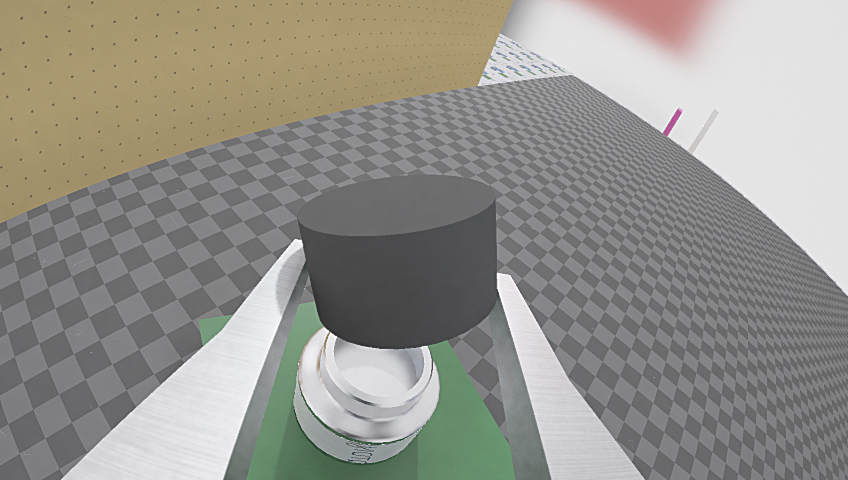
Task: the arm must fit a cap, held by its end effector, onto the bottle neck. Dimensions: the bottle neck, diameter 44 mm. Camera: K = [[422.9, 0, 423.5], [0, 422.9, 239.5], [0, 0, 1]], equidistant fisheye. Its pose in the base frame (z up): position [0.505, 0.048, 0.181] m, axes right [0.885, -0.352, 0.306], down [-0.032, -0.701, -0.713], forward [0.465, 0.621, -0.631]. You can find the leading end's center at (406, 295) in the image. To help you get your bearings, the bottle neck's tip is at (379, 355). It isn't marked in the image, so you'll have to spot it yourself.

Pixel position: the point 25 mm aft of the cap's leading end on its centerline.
(396, 205)
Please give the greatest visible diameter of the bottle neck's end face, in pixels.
109 px
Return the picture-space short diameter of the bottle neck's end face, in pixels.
88 px
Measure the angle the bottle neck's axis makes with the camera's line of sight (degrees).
34 degrees
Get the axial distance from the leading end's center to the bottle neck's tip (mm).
54.8 mm
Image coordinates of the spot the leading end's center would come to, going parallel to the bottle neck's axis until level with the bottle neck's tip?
(364, 388)
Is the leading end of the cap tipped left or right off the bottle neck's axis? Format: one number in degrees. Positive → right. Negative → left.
27
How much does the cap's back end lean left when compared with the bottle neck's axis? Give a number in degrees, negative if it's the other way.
27
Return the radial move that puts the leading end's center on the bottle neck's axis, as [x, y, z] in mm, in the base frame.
[10.0, 12.9, 0.0]
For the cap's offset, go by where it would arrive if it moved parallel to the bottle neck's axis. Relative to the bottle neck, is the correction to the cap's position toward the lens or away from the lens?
Away from the lens
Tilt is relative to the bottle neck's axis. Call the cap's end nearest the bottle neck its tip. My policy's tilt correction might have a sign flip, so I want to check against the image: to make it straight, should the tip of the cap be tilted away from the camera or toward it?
The tip should be tilted away from the camera.
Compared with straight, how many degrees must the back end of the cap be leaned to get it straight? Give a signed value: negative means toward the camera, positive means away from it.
-14°
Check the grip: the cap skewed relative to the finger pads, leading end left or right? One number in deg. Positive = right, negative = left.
16
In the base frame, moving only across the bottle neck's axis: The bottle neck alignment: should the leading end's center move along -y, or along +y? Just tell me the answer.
+y
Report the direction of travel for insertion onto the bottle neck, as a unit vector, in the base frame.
[0.00, 0.00, -1.00]
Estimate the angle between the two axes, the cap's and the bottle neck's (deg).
30 degrees
